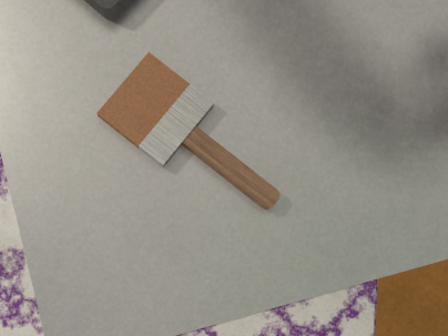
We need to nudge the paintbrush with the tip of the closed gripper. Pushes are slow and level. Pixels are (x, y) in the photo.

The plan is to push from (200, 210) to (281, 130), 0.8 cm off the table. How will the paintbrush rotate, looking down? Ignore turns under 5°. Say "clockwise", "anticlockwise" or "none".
anticlockwise
